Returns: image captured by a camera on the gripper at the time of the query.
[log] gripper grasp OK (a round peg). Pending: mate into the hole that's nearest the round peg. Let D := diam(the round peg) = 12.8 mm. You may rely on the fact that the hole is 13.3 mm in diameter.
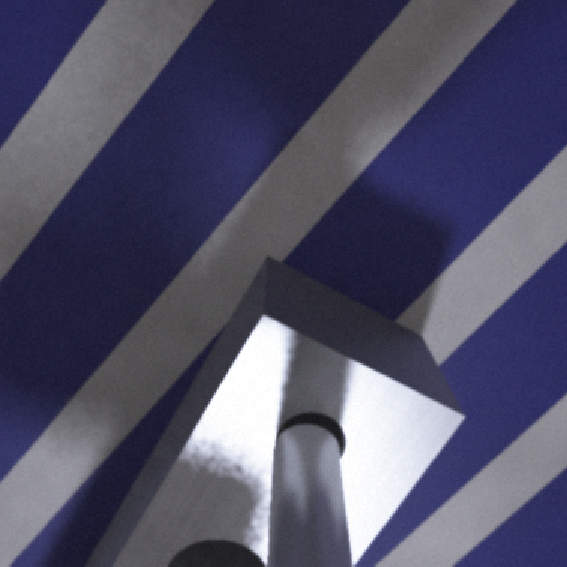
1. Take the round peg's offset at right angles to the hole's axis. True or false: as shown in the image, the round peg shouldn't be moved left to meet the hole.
True
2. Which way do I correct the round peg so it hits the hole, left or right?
right
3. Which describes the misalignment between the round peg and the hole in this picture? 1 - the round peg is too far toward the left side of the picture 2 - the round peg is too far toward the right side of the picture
1
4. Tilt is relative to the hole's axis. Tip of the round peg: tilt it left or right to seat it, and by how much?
Left by 2°
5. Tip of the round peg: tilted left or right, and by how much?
Right by 2°
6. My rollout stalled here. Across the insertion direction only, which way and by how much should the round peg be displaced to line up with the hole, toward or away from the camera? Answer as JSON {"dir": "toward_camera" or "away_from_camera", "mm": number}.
{"dir": "toward_camera", "mm": 0.6}
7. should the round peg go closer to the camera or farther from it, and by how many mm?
closer to the camera, 0.6 mm
